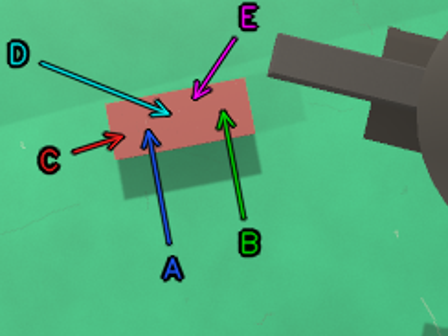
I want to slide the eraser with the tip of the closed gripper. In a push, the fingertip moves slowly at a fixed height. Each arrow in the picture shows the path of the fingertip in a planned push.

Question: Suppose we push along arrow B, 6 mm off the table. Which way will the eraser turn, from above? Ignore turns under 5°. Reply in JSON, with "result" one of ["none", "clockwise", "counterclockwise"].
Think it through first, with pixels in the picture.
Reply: The push goes from (243, 218) to (223, 112).
In the picture, it goes mostly up.
The center of mass is at (180, 119).
The push's line passes right of the center of mass.
Pushing up, right of the center of mass, turns it counterclockwise.
Answer: {"result": "counterclockwise"}
